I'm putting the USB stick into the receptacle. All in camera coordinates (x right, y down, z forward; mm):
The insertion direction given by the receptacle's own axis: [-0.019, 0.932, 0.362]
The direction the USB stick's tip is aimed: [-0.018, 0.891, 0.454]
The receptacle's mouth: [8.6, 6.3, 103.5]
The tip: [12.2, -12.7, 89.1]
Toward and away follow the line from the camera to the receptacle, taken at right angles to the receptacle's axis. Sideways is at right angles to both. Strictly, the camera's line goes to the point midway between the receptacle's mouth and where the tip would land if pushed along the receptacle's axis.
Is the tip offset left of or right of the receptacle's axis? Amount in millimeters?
Right, 3.8 mm

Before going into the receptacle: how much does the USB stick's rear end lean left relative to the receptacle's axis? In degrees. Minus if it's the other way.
-0.6

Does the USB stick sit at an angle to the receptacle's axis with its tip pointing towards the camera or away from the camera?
Away

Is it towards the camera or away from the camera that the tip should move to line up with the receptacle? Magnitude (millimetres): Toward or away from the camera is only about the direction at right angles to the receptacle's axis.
Away, 6.1 mm
